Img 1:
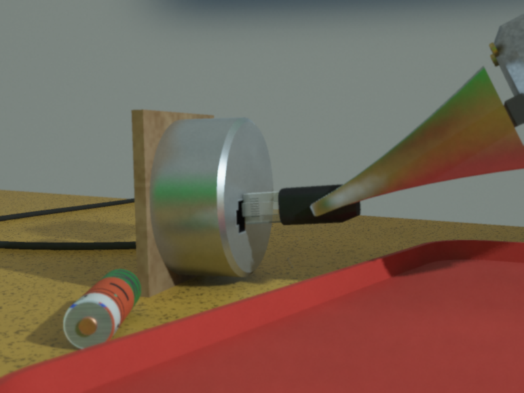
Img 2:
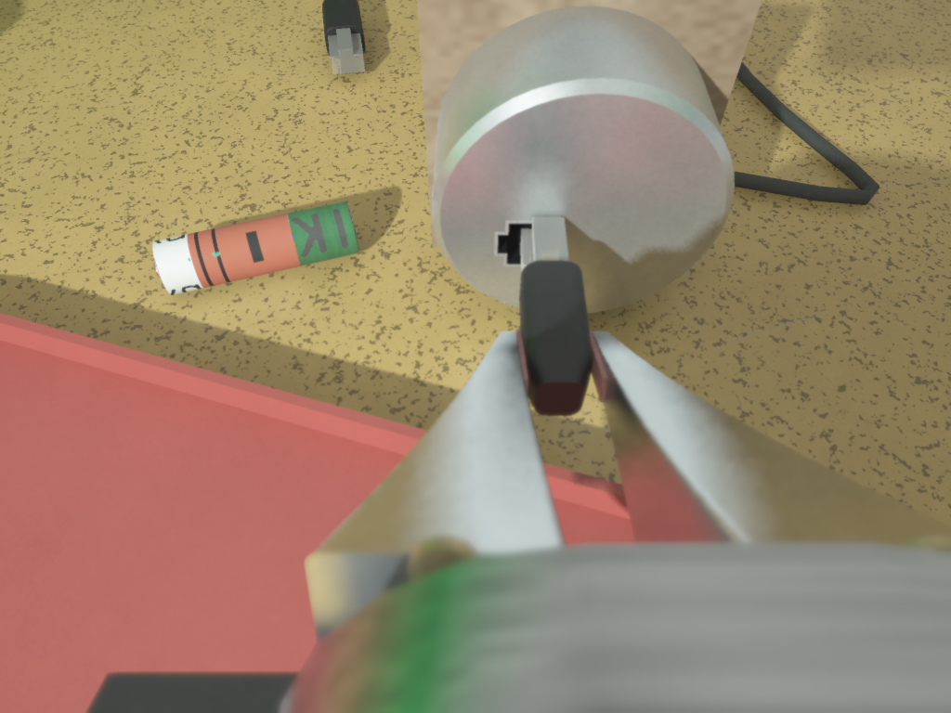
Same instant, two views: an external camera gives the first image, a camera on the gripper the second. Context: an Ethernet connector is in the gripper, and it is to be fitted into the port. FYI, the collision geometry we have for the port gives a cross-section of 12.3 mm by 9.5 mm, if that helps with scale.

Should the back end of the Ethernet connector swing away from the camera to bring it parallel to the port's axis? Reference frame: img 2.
yes
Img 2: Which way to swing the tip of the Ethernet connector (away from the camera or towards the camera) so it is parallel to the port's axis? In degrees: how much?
towards, 3°
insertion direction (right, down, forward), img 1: [-0.95, 0.00, 0.31]
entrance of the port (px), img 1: (241, 216)
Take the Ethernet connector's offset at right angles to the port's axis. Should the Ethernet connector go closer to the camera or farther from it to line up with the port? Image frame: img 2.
Farther
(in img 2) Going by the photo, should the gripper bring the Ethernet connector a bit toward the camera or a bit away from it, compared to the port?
A bit away from the camera, 1.9 mm.
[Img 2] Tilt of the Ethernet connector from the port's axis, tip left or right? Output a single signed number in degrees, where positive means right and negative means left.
0
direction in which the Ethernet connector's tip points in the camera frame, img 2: [0.02, -0.76, 0.65]
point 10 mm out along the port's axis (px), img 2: (525, 277)
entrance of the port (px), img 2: (523, 244)
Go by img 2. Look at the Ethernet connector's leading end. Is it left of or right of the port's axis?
right
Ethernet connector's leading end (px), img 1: (246, 208)
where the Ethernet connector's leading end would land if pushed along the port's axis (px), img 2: (546, 236)
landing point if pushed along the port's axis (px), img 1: (245, 208)
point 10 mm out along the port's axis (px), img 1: (266, 216)
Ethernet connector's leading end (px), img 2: (546, 237)
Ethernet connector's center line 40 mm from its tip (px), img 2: (557, 380)
